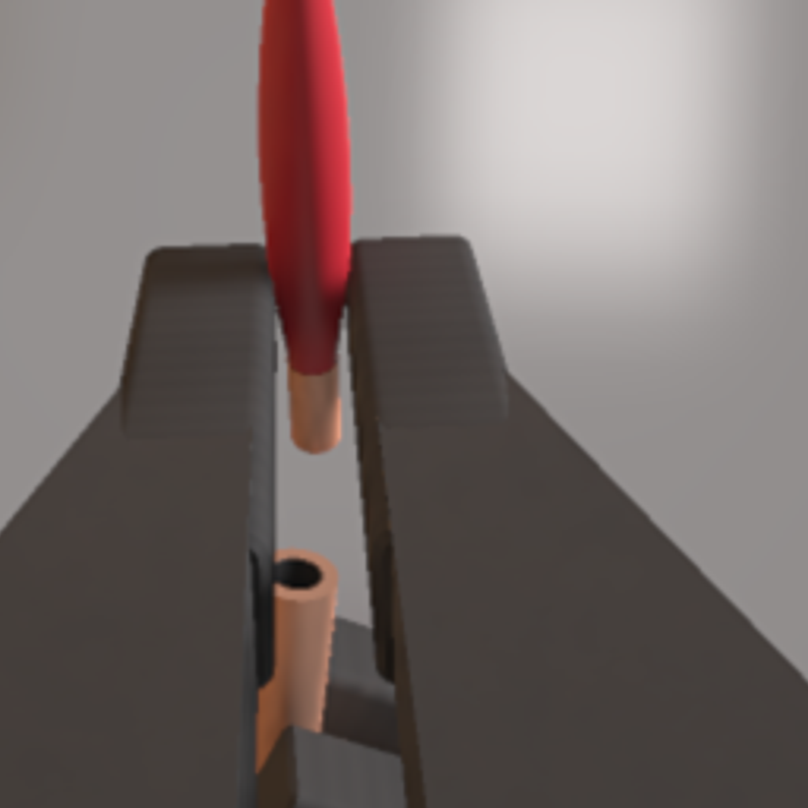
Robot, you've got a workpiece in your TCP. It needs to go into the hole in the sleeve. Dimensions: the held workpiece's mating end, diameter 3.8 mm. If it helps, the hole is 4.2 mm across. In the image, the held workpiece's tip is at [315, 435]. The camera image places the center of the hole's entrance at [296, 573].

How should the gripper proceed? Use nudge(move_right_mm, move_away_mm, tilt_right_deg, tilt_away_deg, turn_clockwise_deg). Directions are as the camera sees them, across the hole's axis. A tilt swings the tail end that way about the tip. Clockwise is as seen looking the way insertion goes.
nudge(-0.3, 2.4, 6, 17, 0)
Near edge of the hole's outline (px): [294, 590]
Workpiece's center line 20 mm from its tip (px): [307, 241]
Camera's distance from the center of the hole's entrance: 14.5 cm
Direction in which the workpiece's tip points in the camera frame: [0.03, 0.76, 0.65]
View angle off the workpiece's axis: 41.0 degrees
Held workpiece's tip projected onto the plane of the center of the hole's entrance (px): [298, 592]
